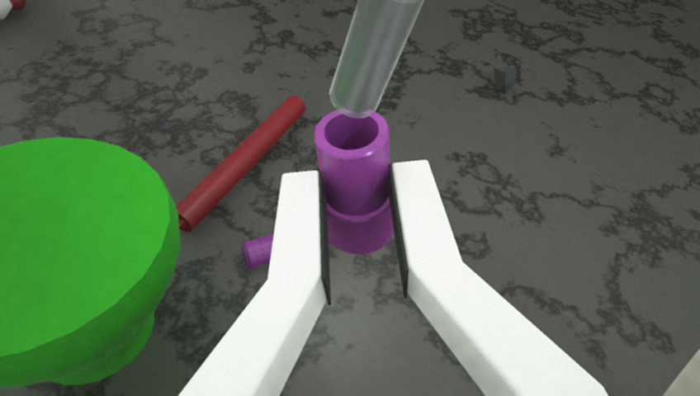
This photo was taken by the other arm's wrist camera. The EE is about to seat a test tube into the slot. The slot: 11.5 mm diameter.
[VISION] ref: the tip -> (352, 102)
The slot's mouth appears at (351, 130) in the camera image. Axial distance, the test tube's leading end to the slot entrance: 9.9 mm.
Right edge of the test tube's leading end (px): (373, 105)
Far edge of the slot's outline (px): (349, 112)
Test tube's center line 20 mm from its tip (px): (388, 5)
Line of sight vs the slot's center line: 48°
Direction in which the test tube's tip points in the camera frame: [-0.27, 0.57, 0.77]
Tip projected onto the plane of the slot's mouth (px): (355, 140)
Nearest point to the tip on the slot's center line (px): (347, 91)

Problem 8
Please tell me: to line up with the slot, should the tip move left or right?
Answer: Left

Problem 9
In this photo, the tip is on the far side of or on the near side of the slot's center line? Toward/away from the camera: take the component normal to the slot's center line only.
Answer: Near side

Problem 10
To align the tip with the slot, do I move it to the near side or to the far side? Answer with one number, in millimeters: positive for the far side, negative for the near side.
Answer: 3.1

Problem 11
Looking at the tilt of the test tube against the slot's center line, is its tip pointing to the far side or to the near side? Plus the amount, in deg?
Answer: Far side, 4°

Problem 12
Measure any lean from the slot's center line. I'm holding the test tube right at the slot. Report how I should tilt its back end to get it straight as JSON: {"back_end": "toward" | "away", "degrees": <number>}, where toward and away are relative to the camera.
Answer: {"back_end": "away", "degrees": 4}

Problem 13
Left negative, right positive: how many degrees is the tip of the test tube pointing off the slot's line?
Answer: -20°
